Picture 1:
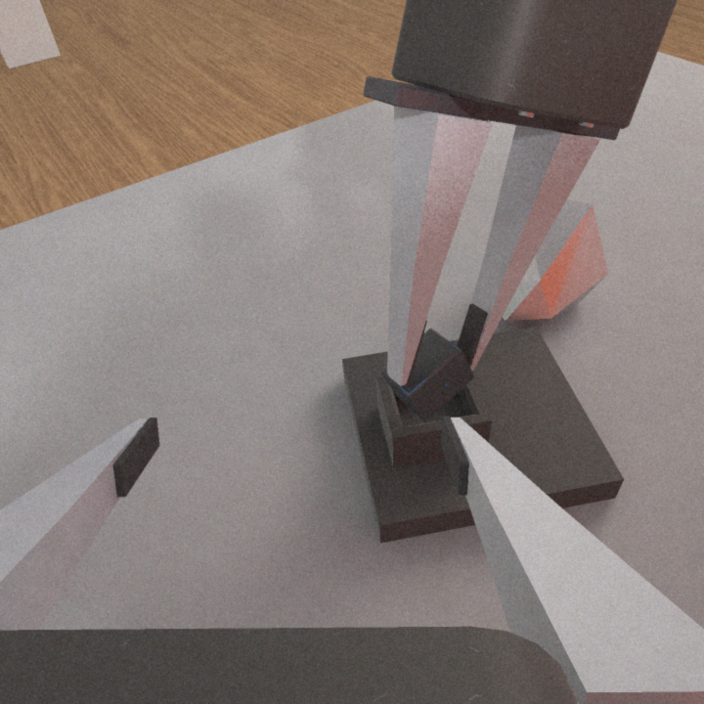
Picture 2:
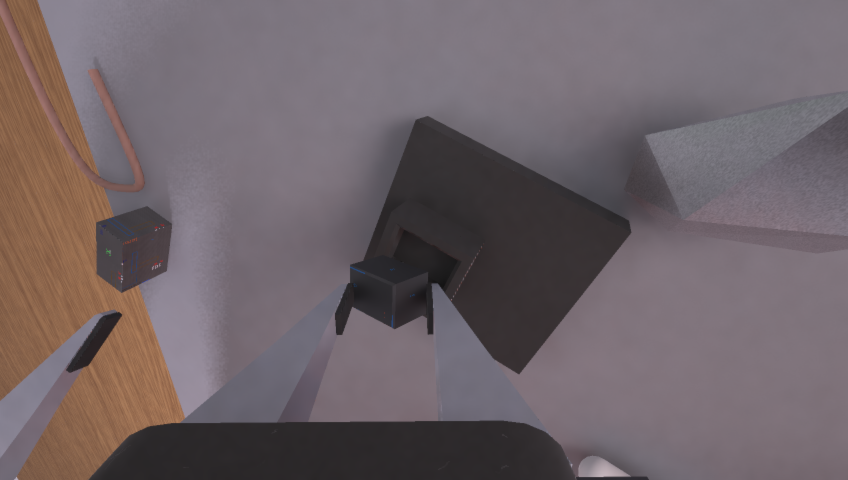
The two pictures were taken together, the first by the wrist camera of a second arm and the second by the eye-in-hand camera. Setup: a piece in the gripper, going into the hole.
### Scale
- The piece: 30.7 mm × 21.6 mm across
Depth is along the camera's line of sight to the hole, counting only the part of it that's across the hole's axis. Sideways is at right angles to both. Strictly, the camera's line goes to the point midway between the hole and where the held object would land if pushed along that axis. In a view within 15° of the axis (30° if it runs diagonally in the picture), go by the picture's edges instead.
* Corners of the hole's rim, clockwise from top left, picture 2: (398, 228), (456, 262), (437, 297), (383, 265)
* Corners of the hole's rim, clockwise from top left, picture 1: (391, 385), (458, 373), (473, 411), (403, 424)
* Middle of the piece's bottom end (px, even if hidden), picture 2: (405, 282)
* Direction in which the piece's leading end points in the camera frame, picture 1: [0.41, 0.58, 0.70]
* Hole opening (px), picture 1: (431, 398)
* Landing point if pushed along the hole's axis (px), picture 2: (415, 271)
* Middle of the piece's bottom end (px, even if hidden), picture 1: (435, 388)

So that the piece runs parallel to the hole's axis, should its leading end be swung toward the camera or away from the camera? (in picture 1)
Toward

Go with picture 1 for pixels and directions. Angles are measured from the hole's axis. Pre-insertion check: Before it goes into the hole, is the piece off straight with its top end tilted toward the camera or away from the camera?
Its top end is tilted 7.7° toward the camera.
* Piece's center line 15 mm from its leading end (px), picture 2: (382, 291)
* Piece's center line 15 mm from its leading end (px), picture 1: (425, 370)
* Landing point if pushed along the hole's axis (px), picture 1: (434, 406)
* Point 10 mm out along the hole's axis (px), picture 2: (410, 272)
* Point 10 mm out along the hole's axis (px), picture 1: (432, 384)

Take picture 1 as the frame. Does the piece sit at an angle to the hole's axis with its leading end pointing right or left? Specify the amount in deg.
19.8° right

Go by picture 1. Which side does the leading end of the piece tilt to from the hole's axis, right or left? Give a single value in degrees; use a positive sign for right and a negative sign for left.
19.8

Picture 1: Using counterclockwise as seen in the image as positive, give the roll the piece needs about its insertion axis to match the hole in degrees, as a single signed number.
-24.1

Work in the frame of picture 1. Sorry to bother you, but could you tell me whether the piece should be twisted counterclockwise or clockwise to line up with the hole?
Clockwise
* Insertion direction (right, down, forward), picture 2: [0.37, -0.38, 0.85]

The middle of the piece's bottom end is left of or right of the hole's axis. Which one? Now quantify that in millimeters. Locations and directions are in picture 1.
1.7 mm right

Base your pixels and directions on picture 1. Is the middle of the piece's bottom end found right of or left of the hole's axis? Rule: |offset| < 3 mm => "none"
none
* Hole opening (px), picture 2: (418, 263)

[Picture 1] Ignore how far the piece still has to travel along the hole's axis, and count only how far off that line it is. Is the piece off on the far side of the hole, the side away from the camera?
No

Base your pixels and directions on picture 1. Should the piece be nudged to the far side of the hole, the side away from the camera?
Yes
